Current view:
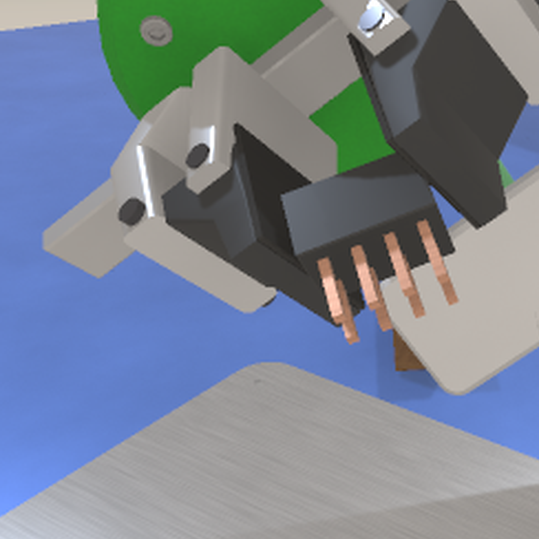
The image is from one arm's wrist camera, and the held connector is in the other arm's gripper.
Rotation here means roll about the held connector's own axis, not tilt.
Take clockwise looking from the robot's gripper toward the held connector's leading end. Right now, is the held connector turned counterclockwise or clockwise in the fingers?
Counterclockwise
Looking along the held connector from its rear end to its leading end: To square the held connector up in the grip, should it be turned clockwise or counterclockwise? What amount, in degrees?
Clockwise, 19°
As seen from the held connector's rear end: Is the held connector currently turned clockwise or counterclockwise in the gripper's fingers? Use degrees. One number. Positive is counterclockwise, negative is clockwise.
19
